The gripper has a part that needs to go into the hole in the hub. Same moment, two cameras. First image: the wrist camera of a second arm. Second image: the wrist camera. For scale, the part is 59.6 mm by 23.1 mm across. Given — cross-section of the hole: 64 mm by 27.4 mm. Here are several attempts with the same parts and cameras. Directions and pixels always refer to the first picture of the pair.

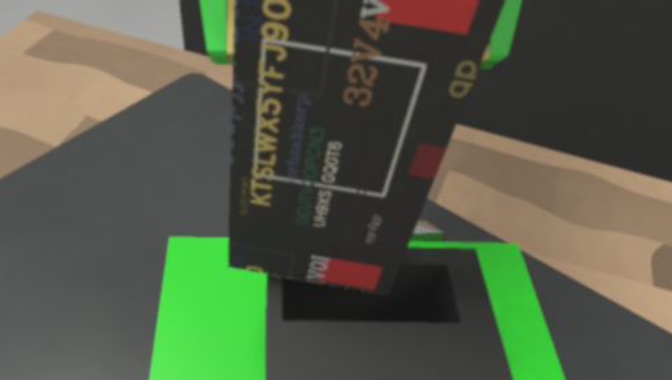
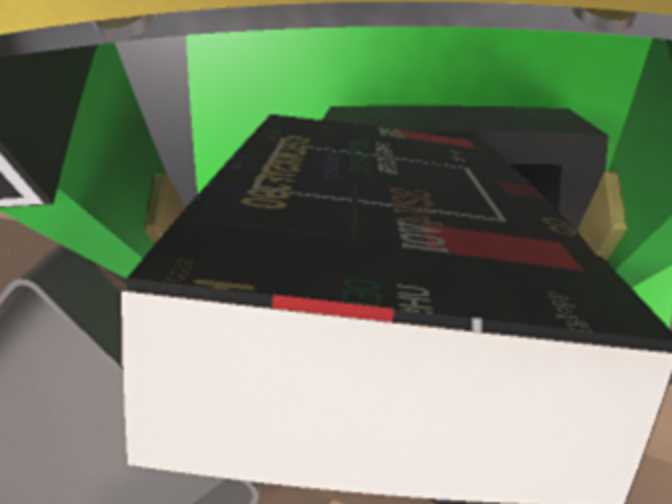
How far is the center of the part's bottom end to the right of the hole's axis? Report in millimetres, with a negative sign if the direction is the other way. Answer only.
-23
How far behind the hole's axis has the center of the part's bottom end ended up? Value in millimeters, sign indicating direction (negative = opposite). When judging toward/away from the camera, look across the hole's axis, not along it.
8
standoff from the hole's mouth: 2 mm

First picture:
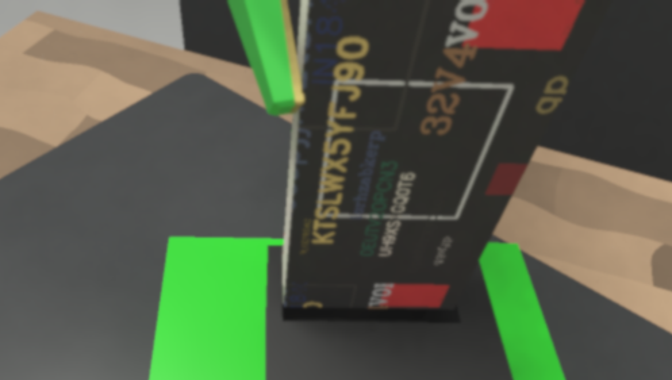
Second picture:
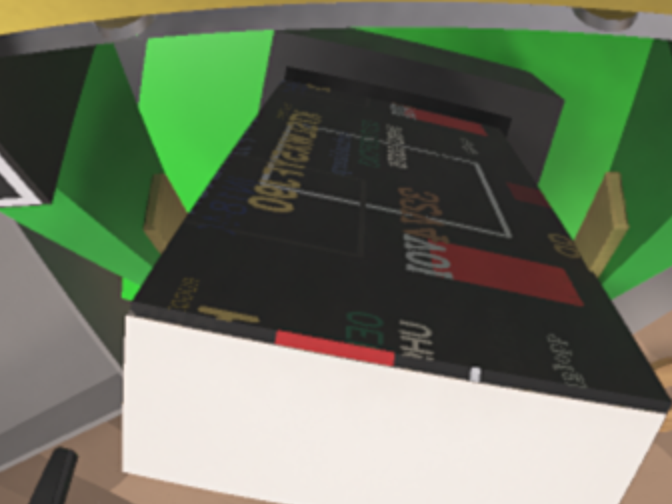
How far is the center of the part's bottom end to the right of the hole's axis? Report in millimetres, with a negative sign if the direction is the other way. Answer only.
-2
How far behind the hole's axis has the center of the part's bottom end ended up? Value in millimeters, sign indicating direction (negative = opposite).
-1
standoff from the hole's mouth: 5 mm

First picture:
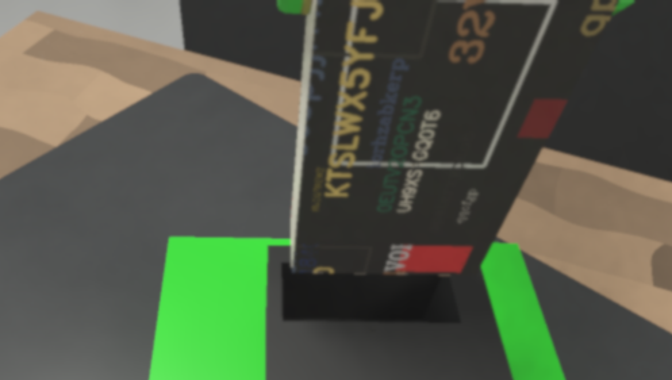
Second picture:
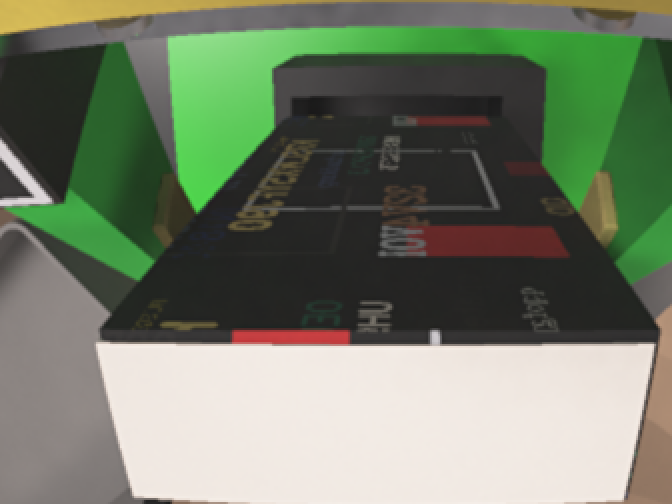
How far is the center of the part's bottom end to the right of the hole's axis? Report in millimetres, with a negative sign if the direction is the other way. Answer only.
0
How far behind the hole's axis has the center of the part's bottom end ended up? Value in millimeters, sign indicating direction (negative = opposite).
0
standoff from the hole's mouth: 23 mm
